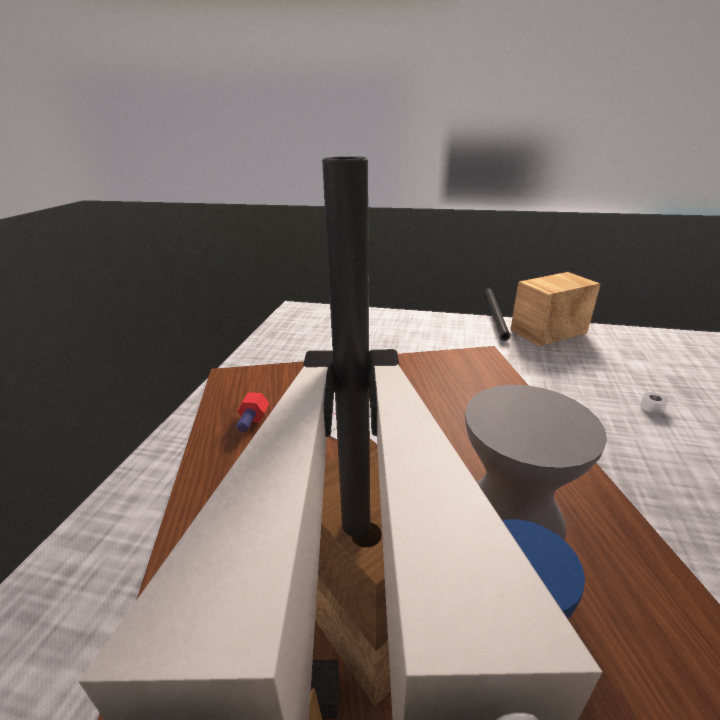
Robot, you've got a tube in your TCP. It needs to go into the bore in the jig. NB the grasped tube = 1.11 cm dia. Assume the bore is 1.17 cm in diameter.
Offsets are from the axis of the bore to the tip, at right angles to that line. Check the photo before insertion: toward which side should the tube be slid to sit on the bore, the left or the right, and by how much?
The right, 3.9 mm

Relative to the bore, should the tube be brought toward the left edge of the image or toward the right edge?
It should be brought toward the right edge.

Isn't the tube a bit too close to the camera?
No

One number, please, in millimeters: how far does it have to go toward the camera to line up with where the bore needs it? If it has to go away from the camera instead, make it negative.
+4.5 mm

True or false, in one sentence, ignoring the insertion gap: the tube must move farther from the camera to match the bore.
False, it must not move farther from the camera.
